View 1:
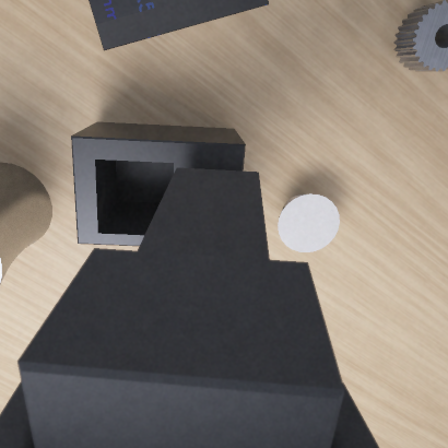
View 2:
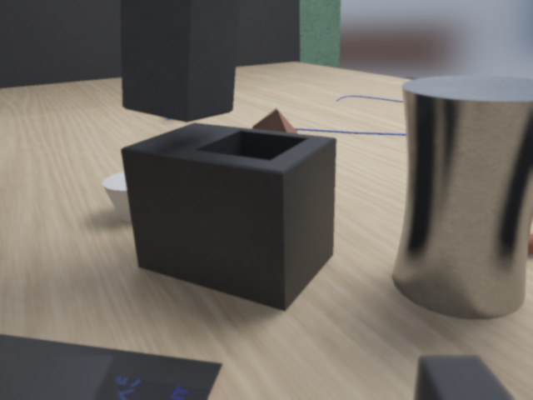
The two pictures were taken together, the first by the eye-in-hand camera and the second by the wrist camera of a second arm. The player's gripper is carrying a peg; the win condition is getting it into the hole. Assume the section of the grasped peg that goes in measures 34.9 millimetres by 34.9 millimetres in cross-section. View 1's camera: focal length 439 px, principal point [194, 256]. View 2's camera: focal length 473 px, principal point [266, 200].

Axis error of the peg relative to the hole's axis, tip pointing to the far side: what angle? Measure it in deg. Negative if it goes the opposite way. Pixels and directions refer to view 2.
0
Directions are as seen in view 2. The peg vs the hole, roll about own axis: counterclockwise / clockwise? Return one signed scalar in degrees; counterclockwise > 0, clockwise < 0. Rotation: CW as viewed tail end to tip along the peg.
1
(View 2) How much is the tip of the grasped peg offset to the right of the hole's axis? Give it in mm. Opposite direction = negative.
-31.1
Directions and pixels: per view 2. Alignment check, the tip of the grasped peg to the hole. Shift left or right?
Right
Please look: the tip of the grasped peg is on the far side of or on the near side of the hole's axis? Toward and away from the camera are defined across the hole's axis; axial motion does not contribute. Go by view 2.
Far side
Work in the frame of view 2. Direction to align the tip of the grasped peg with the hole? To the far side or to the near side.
Near side
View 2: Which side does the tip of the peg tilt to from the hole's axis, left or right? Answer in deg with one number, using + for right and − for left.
-7
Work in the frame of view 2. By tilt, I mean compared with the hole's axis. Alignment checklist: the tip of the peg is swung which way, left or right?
left
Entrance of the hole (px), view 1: [134, 199]
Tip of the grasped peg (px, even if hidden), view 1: [215, 207]
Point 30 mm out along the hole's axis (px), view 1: [125, 219]
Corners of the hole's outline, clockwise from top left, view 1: [95, 159], [173, 163], [171, 236], [98, 233]
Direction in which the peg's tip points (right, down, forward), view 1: [0.09, -0.45, 0.89]
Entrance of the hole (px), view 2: [253, 143]
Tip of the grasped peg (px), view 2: [179, 111]
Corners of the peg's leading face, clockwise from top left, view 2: [126, 109], [173, 101], [229, 112], [186, 122]
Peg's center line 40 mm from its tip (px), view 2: [182, 16]
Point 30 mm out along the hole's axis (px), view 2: [250, 71]
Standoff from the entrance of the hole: 11.4 mm
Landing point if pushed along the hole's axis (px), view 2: [182, 135]
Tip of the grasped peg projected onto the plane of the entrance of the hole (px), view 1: [214, 200]
